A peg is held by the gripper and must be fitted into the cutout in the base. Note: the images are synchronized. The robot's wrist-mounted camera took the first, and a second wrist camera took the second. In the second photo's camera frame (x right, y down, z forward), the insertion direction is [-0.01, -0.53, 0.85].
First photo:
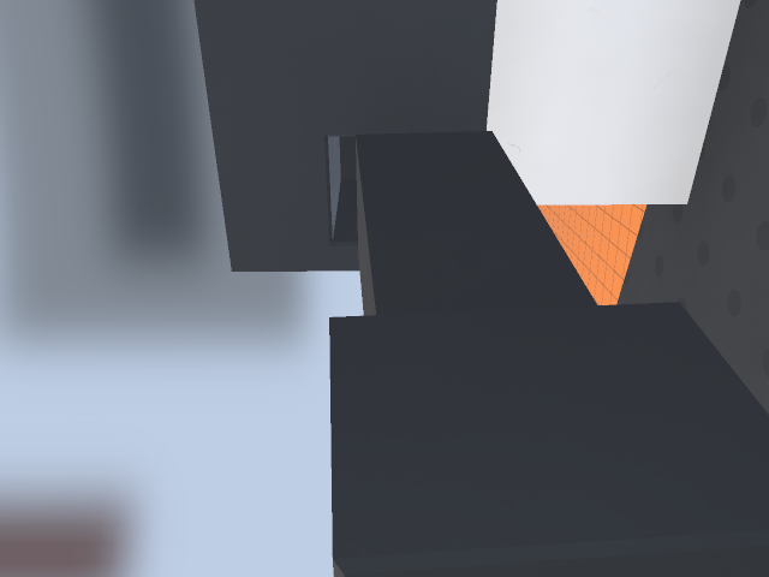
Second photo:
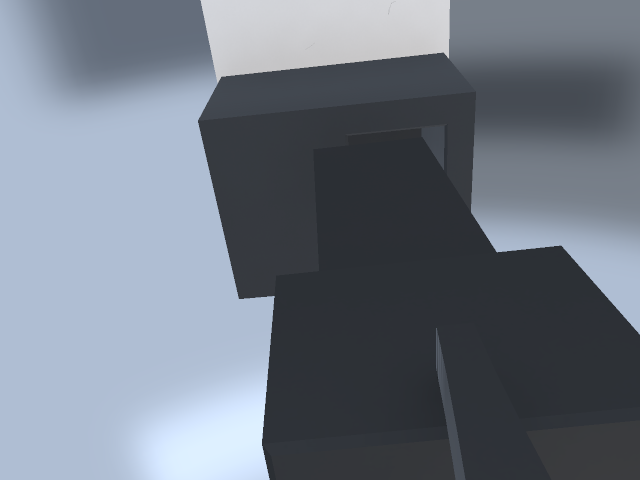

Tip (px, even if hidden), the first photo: (421, 193)
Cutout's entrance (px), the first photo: (386, 192)
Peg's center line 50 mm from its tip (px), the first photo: (450, 293)
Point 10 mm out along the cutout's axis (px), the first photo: (387, 205)
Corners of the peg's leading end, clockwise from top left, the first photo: (360, 137), (486, 133), (476, 244), (362, 248)
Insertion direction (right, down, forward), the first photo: [-0.01, -0.53, 0.85]
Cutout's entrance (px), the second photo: (397, 175)
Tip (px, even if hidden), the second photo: (370, 192)
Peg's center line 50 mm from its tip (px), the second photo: (391, 265)
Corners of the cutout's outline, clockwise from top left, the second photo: (347, 136), (445, 126), (443, 211), (354, 220)
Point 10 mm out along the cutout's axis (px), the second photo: (401, 186)
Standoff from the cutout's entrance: 30 mm
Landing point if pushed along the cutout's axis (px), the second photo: (364, 157)
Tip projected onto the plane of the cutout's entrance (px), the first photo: (416, 155)

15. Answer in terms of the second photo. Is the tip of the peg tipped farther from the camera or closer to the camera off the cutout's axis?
Farther

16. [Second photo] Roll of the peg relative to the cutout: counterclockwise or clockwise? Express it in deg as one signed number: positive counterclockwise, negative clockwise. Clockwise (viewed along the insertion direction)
0

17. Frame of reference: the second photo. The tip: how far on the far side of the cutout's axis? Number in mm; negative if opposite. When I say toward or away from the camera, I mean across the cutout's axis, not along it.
-11

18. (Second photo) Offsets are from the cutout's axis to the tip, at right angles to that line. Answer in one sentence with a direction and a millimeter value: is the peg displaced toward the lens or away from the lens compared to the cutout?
It is displaced 11 mm toward the lens.

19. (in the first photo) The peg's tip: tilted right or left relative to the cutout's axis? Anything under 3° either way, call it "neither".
Left
